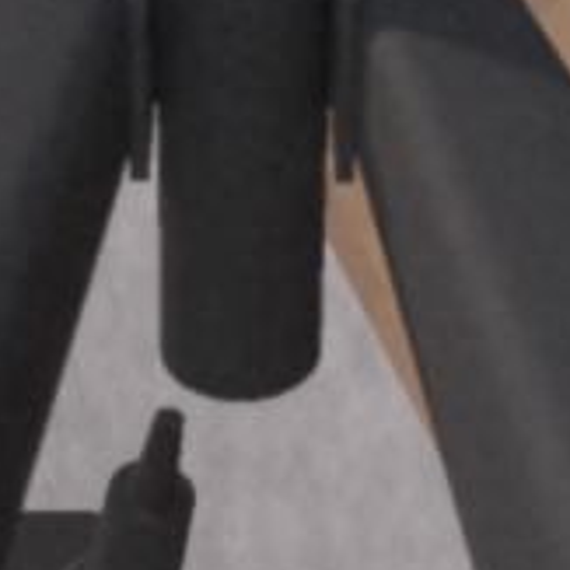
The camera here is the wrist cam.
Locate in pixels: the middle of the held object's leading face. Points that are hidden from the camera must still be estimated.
(241, 351)
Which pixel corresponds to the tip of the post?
(169, 417)
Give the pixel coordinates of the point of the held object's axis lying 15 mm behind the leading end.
(242, 160)
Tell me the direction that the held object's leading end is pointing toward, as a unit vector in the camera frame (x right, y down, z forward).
[-0.02, 0.92, 0.40]
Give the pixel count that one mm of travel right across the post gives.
14.1
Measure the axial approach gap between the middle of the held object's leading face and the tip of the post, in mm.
10
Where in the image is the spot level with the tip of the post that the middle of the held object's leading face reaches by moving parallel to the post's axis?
(212, 463)
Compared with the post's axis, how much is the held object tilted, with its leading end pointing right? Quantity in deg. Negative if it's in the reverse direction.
11
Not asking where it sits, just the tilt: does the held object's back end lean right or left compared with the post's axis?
Left
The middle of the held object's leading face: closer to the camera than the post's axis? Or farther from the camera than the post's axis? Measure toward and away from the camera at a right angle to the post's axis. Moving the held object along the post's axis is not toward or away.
Closer
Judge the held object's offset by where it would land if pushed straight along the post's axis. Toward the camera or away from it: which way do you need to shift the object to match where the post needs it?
Away
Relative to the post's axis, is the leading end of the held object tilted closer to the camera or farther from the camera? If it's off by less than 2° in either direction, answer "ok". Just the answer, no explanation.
ok
